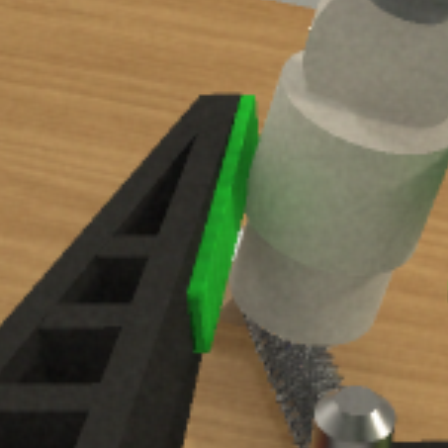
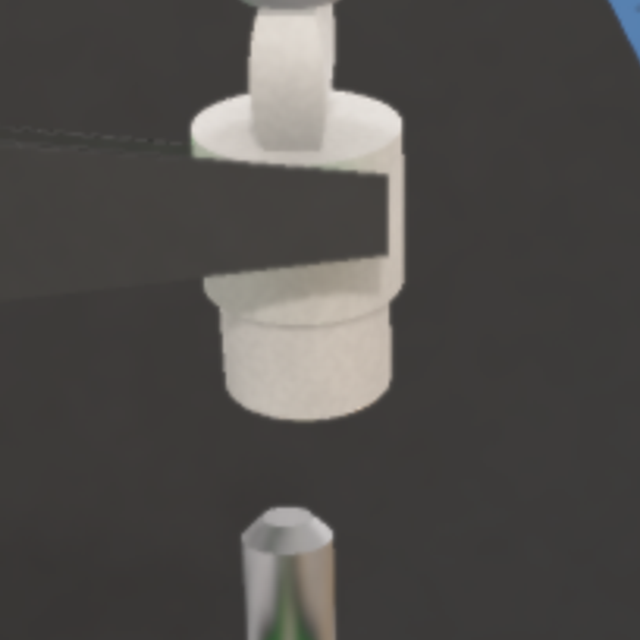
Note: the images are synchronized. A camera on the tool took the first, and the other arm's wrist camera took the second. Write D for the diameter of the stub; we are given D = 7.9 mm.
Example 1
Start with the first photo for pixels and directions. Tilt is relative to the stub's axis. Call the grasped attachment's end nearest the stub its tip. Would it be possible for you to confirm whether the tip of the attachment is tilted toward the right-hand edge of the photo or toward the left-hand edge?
It is tilted toward the left-hand edge.
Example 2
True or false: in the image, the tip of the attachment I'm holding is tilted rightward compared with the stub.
False
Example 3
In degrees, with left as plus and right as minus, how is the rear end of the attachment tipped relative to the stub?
-11°
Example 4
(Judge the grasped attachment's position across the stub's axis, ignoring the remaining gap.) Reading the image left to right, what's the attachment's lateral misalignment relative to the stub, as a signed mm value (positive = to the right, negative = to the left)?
-6 mm
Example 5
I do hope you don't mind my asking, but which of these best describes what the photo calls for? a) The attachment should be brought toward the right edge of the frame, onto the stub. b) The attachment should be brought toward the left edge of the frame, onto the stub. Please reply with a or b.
a
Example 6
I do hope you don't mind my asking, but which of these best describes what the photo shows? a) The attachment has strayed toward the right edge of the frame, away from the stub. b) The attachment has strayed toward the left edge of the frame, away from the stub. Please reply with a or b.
b
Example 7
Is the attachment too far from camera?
Yes
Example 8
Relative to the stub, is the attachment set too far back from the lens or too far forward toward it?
Too far back from the lens, 2 mm.
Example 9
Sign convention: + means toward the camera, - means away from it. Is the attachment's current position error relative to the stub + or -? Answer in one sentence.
The error is -.
